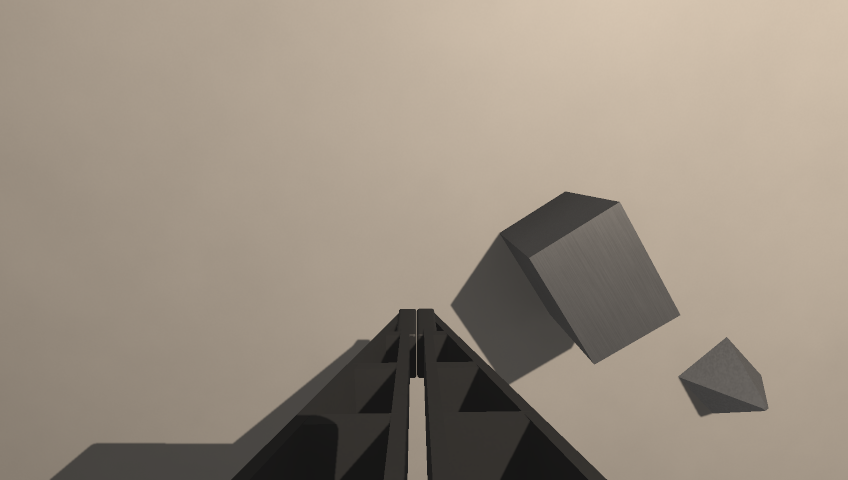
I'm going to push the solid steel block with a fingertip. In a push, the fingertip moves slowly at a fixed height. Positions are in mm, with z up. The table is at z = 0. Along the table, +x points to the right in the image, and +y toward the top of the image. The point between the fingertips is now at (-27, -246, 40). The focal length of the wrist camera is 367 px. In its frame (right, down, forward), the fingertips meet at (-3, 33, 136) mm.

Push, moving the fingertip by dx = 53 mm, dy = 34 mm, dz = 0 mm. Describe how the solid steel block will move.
It slides, and turns clockwise by about 35° (seen from above).

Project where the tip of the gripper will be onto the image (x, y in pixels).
(564, 238)

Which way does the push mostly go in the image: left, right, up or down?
right

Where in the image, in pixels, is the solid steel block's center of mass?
(578, 268)
